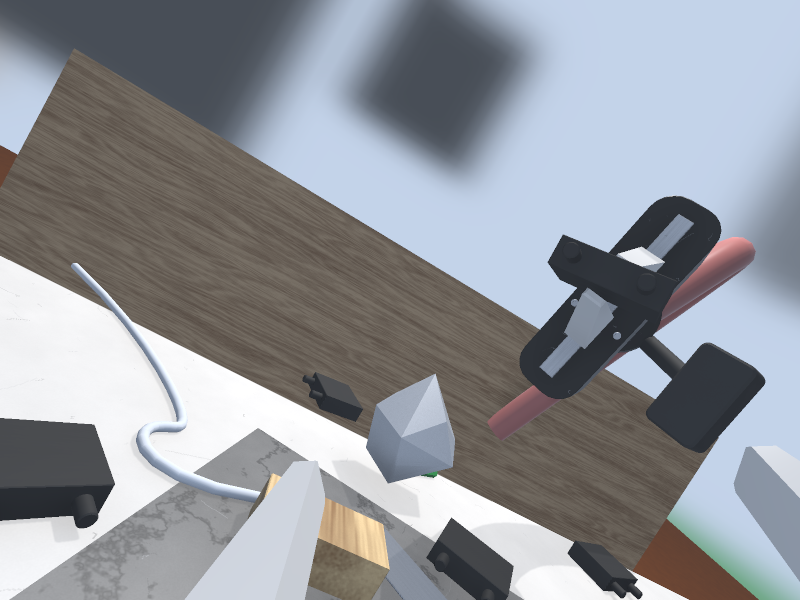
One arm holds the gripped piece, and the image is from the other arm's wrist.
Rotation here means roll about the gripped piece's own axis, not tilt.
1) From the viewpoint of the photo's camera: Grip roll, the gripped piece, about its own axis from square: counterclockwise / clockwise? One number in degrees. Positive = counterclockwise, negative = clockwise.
12
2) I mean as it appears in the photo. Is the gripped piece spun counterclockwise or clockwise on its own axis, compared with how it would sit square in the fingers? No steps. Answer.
Counterclockwise
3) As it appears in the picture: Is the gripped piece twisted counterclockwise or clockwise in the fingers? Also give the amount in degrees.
Counterclockwise, 12°
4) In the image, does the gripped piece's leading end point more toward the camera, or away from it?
Toward
